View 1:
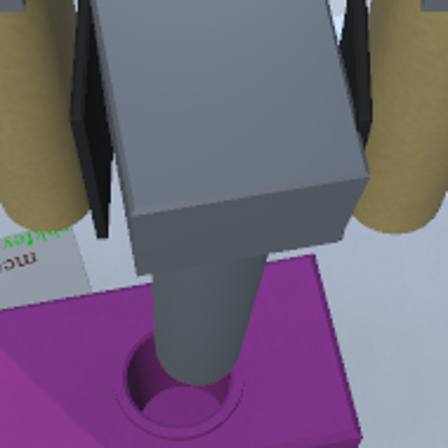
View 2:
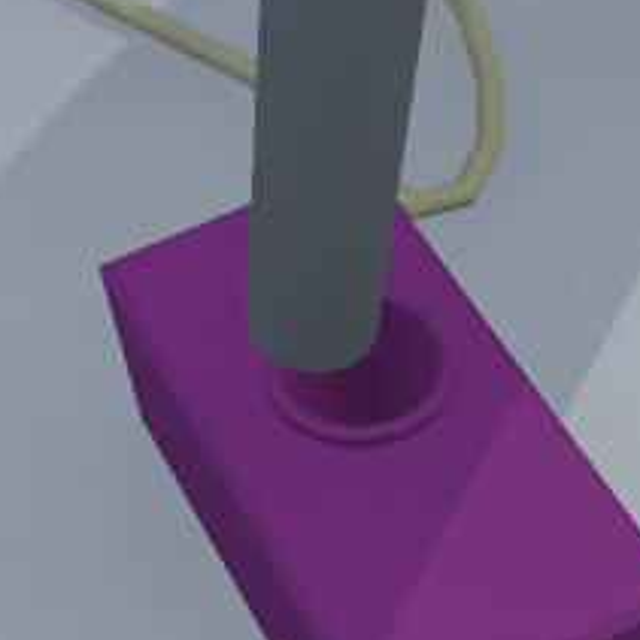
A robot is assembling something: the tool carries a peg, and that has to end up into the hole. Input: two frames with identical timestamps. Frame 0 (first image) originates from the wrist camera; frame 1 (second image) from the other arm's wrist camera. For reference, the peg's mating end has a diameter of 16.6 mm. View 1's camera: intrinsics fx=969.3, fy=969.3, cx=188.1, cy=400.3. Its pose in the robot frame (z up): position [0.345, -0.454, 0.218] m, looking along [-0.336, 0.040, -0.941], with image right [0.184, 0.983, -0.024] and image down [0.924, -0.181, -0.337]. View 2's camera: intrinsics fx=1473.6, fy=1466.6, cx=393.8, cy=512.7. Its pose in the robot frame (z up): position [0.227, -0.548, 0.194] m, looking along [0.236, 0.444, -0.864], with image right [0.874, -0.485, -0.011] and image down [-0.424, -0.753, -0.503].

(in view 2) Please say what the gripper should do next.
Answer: Swing the peg's top 7° left and 4° to the near side, pivoting on its lower end. Move the peg 5.7 mm right and 2.6 mm to the near side. Then guide it straight in.
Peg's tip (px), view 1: [197, 343]
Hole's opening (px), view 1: [178, 375]
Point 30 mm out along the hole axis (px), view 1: [172, 310]
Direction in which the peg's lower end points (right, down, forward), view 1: [-0.02, 0.20, 0.98]
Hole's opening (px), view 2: [359, 355]
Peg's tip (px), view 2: [312, 322]
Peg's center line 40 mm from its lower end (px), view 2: [337, 61]
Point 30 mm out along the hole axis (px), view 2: [351, 193]
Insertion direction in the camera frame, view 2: [0.01, 0.50, 0.86]
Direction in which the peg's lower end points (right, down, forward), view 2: [-0.11, 0.57, 0.81]
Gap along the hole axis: 4.2 mm
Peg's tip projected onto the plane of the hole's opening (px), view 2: [314, 342]
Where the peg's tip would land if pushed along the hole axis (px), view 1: [198, 352]

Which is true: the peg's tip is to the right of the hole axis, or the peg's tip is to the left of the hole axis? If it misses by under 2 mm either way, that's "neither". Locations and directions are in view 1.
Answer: Right

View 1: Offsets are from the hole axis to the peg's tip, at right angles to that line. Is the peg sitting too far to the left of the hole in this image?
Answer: No
